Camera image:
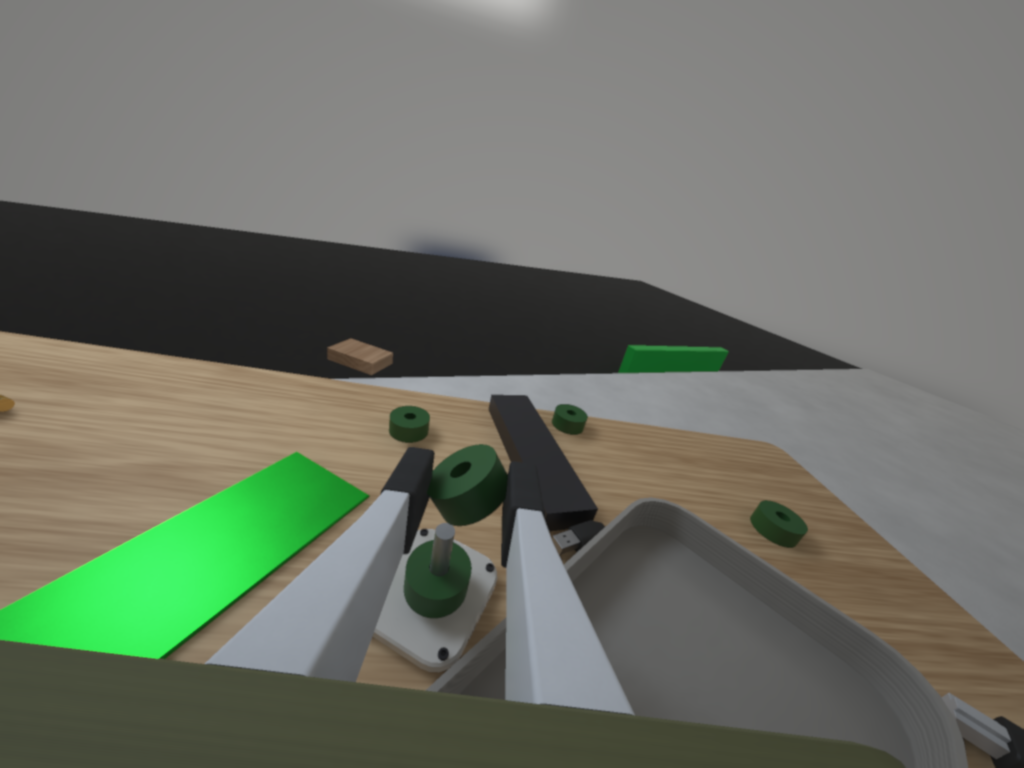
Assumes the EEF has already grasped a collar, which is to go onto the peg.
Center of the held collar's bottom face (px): (476, 496)
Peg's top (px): (445, 531)
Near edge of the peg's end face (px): (443, 539)
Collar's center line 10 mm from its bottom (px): (464, 475)
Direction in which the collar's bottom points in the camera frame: [0.40, 0.84, 0.36]
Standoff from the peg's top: 21.7 mm
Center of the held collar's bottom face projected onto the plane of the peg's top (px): (467, 537)
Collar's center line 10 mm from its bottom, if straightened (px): (480, 474)
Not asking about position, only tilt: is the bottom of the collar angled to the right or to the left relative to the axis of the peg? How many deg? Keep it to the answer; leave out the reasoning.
35° right
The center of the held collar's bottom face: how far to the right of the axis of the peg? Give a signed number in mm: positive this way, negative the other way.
9.0
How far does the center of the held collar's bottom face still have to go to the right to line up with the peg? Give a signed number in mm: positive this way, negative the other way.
-9.0
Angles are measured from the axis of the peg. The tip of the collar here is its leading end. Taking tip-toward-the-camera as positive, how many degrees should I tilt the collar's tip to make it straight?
-3 degrees
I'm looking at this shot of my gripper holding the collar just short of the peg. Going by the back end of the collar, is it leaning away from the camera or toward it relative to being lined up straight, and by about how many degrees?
Away from the camera, 3°
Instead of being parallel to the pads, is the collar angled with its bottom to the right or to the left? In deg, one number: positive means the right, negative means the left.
33
